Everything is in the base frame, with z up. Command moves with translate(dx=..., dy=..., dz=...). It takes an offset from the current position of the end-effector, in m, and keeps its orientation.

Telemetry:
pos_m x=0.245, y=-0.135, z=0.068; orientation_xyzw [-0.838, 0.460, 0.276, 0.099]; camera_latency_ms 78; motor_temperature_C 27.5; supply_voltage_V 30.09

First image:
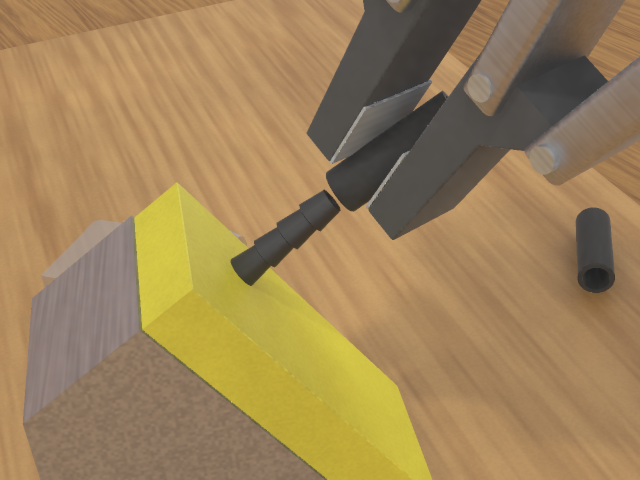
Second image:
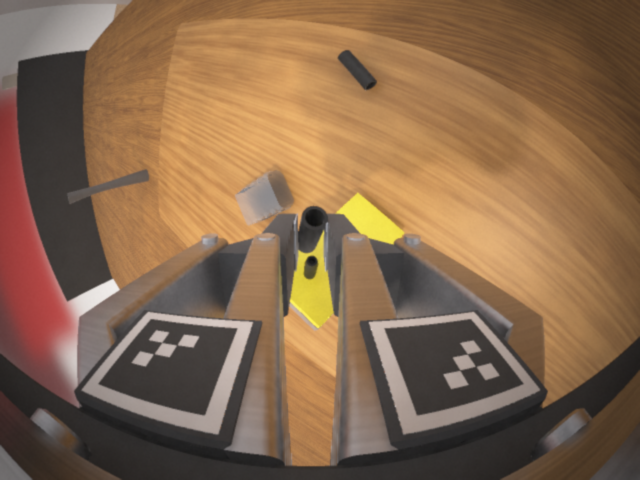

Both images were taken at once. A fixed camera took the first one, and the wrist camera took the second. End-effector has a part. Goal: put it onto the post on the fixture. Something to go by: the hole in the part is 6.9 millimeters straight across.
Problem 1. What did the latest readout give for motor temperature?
27.5 C
